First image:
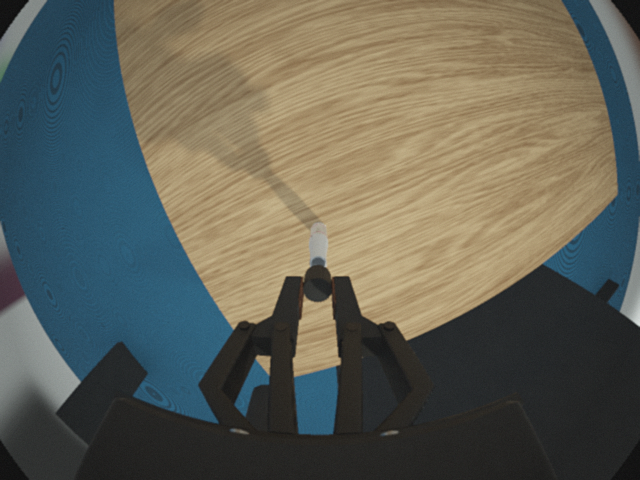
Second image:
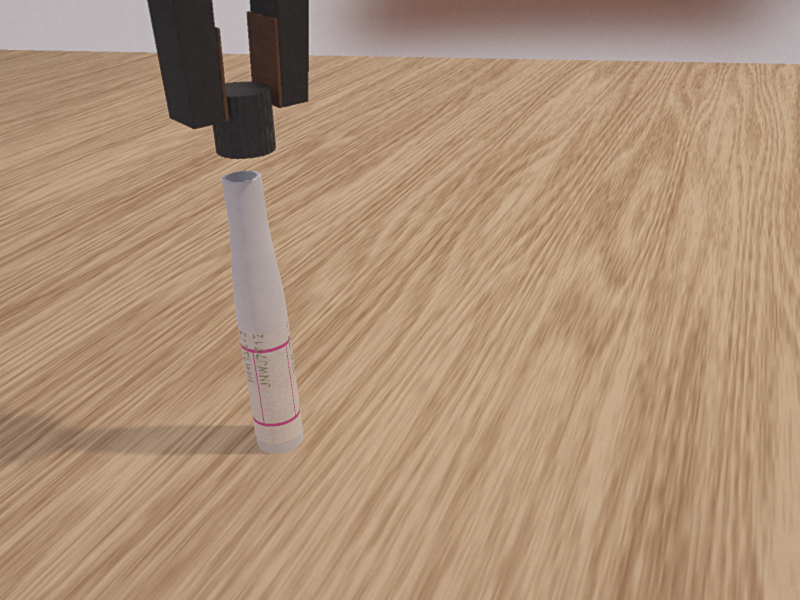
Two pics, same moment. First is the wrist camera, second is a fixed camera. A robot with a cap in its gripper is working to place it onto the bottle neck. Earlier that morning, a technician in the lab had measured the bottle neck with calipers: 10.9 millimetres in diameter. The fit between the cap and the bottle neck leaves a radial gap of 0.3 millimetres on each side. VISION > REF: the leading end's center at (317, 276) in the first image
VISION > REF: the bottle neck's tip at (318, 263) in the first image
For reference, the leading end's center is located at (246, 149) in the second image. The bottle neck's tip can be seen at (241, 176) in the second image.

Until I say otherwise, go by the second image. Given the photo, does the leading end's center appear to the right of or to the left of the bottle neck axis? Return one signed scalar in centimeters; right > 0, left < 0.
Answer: 0.2
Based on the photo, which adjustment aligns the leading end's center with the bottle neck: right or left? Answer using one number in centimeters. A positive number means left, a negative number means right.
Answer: 0.2
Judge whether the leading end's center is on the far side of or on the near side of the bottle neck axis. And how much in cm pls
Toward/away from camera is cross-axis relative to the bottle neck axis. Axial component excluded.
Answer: 0.4 cm to the near side
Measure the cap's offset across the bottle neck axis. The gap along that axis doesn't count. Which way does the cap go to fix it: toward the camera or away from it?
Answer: Away from the camera, 4 mm.
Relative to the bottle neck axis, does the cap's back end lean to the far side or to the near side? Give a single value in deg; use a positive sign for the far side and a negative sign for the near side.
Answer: -2.6
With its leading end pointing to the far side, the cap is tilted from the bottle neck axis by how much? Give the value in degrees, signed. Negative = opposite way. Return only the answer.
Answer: 2.6
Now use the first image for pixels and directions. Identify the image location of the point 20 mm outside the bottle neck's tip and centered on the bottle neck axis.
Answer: (317, 277)
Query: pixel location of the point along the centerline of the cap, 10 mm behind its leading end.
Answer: (317, 284)
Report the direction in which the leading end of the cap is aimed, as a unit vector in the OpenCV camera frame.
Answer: [0.00, -0.34, 0.94]
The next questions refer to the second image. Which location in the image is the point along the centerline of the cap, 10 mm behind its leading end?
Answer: (242, 112)
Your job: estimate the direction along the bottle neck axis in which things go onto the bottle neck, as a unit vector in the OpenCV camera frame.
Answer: [0.05, 0.89, 0.45]
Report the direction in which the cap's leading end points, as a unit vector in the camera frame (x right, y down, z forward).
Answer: [0.02, 0.88, 0.48]
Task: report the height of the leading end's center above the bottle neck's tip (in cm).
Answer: 0.8
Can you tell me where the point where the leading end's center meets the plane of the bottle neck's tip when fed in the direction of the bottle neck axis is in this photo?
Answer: (250, 179)
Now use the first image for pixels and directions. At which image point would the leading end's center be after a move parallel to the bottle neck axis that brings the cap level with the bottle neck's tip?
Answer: (317, 270)
